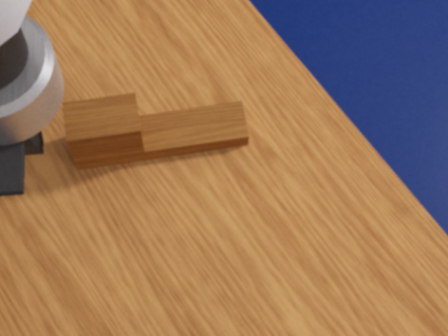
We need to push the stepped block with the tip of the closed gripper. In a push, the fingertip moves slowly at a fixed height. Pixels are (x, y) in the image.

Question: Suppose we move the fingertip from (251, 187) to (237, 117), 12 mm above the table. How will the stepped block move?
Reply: It slides, and turns counterclockwise by about 15° (seen from above).
